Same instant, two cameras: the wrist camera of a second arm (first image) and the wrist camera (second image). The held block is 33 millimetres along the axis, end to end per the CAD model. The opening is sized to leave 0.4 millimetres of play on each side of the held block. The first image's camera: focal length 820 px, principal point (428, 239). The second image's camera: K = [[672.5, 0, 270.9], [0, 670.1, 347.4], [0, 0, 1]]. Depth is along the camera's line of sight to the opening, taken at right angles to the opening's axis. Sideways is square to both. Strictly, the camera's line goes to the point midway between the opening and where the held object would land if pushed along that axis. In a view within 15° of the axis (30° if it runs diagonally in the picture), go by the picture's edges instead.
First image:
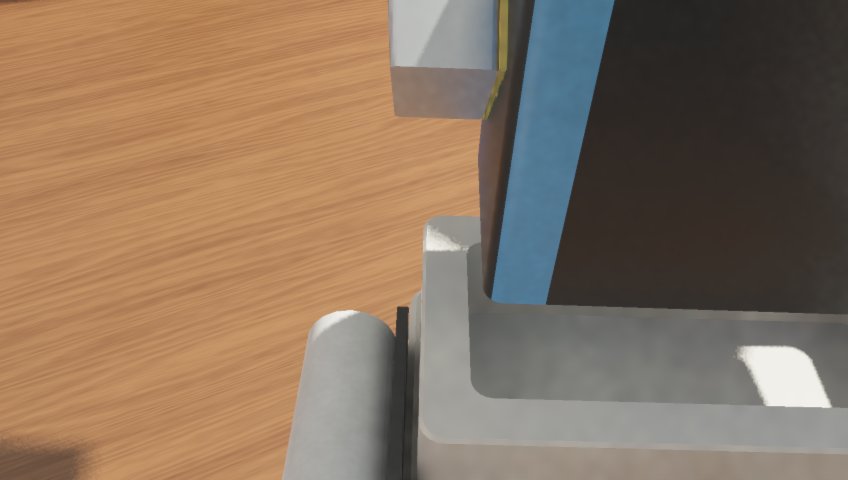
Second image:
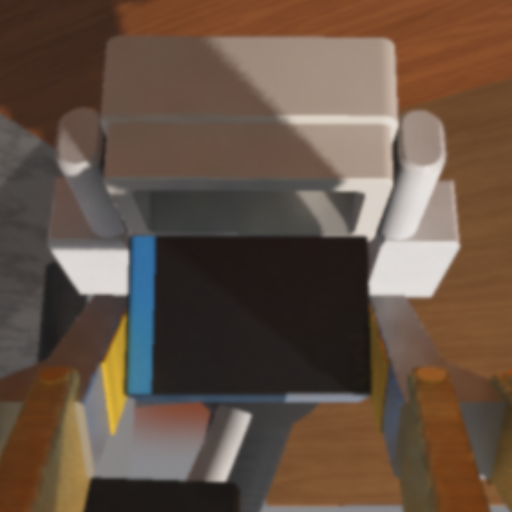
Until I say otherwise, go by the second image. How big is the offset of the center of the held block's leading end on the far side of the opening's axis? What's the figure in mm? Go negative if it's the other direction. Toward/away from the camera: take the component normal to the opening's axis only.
-3.2
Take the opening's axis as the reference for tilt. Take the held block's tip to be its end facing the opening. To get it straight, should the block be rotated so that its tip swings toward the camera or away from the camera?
Away from the camera
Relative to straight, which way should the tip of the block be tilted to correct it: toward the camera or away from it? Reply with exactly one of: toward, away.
away
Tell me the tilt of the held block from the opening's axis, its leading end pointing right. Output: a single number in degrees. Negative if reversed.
-1
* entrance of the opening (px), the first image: (703, 318)
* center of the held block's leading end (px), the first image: (723, 227)
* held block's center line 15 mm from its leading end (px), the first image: (773, 112)
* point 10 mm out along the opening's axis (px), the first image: (728, 250)
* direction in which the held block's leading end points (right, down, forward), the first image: [-0.03, 0.67, 0.74]
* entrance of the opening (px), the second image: (250, 213)
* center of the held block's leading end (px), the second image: (250, 250)
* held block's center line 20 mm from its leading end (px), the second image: (249, 338)
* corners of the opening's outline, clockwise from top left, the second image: (130, 189), (367, 191), (354, 234), (148, 233)
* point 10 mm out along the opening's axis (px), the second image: (249, 254)
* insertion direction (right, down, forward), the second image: [0.01, -0.97, 0.24]
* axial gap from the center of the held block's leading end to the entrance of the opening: 10.3 mm
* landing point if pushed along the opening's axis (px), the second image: (250, 207)
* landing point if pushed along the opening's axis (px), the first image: (698, 297)
